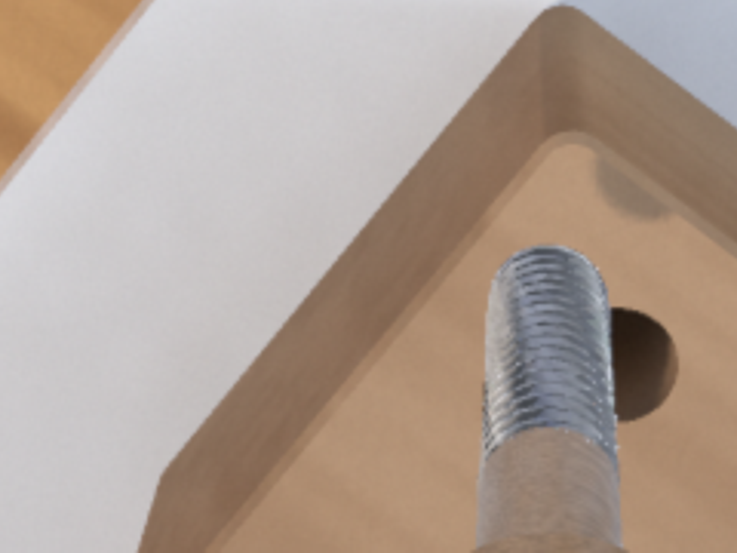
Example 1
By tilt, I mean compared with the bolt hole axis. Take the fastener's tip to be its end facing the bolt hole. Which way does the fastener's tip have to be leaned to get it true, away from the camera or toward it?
Away
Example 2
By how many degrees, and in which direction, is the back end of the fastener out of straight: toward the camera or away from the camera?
2°, away from the camera
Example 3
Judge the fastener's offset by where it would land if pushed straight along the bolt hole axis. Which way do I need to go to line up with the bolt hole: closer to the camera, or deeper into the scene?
Deeper into the scene.
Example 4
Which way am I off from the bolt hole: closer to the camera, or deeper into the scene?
Closer to the camera.
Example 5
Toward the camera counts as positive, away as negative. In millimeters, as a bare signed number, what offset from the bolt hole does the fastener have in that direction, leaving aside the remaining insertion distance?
9.8
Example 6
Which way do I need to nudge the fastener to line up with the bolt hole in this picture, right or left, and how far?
Right, 4.3 mm
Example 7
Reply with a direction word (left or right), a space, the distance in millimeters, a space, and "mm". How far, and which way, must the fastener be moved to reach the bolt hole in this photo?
right 4.3 mm
